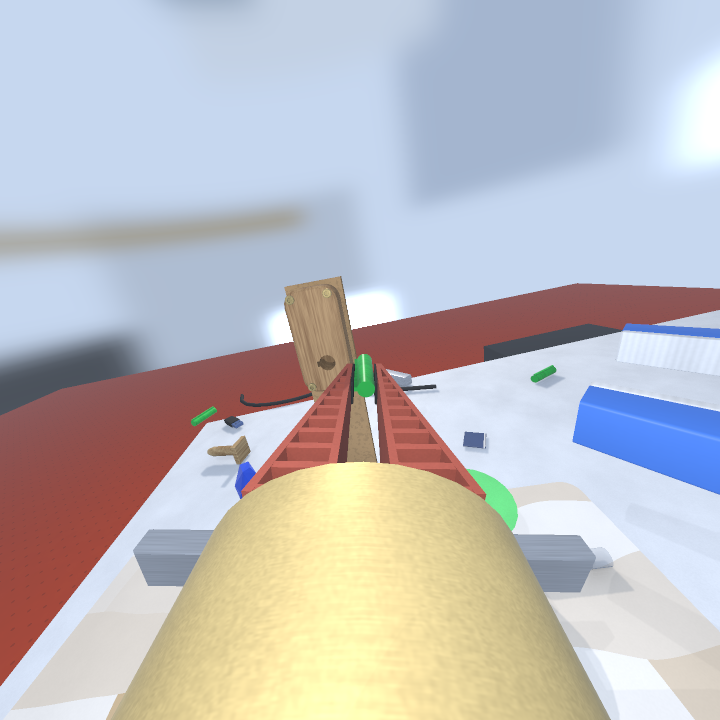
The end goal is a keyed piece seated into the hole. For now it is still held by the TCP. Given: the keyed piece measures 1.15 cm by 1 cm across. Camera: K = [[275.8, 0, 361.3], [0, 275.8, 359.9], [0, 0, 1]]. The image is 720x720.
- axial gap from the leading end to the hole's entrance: 6.4 mm
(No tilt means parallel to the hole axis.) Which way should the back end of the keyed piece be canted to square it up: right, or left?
It should be canted left.
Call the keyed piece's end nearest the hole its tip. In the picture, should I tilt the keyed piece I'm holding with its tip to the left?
No
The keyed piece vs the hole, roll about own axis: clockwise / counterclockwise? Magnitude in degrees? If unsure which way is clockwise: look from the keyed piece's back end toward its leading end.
clockwise, 10°
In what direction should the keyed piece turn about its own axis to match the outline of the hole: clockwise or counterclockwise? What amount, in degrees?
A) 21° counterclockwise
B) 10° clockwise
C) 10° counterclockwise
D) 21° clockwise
C
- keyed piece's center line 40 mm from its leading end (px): (366, 389)
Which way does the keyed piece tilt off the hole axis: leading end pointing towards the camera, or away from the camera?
towards
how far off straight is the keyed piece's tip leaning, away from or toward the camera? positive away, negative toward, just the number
-3°
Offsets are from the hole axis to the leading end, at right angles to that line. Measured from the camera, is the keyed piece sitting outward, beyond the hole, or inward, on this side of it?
Inward
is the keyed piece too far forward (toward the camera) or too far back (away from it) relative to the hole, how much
too far forward, 9.8 mm
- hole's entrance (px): (327, 362)
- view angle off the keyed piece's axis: 23°
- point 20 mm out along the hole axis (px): (323, 373)
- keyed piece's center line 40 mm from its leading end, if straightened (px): (363, 384)
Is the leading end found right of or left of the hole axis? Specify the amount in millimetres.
right, 24.6 mm
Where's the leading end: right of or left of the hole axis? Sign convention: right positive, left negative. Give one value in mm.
24.6
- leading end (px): (364, 360)
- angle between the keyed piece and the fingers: 2°
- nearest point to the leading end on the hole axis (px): (326, 365)
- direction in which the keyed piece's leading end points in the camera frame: [-0.01, -0.39, 0.92]
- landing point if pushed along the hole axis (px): (364, 357)
